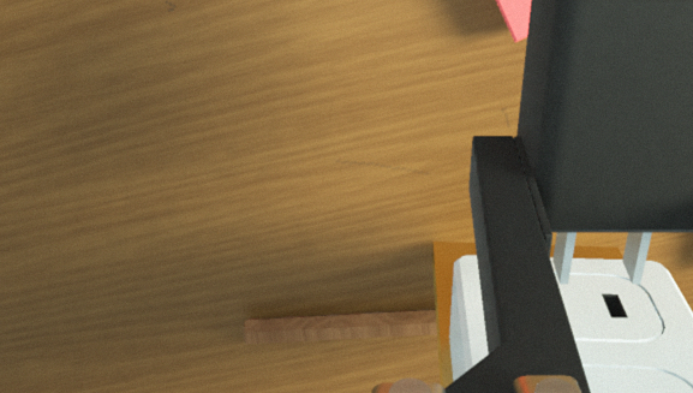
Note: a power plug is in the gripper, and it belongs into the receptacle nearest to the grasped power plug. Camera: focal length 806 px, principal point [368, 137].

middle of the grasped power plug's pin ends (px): [595, 273]
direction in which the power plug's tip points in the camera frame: [0.00, 0.86, 0.50]
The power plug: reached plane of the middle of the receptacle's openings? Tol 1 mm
no
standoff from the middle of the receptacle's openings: 10.7 mm
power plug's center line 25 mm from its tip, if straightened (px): [613, 144]
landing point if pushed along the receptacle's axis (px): [588, 324]
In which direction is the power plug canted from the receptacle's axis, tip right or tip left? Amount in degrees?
2° left
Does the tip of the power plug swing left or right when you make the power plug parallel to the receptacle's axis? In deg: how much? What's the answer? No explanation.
2° right
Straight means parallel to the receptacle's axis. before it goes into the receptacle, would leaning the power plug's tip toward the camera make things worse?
no
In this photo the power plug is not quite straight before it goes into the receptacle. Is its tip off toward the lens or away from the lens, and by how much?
Away from the lens, 8°
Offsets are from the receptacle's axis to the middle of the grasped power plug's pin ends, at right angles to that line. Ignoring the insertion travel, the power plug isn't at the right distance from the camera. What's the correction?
Move it farther from the camera.
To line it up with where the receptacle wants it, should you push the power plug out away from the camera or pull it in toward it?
Push out
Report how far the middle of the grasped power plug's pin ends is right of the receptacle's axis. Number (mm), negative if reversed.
1.8
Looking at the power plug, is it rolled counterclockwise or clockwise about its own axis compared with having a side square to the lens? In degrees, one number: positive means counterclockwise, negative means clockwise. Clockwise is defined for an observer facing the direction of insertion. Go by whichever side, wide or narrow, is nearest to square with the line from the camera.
20
